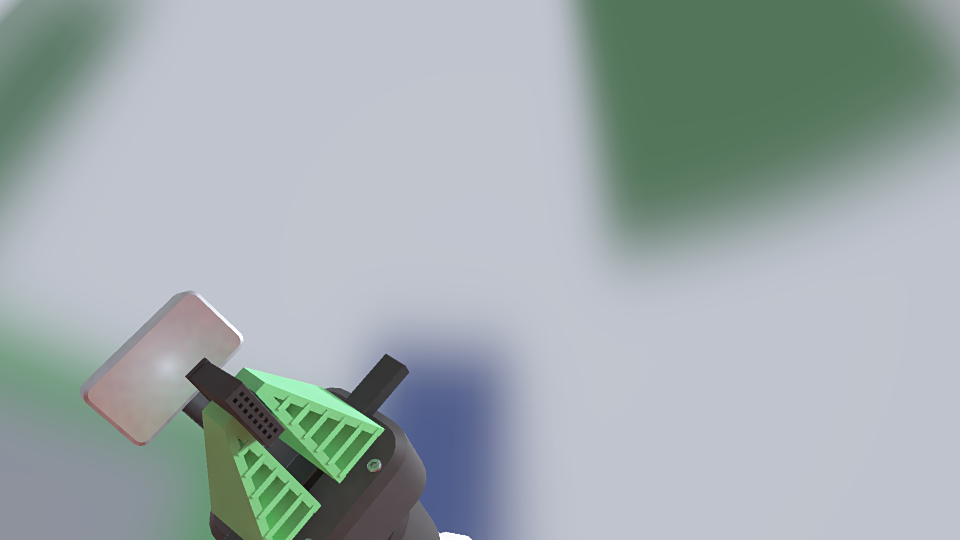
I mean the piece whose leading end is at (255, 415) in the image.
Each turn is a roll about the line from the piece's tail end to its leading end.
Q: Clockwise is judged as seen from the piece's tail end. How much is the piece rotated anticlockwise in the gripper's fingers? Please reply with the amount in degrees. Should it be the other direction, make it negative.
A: 1.5
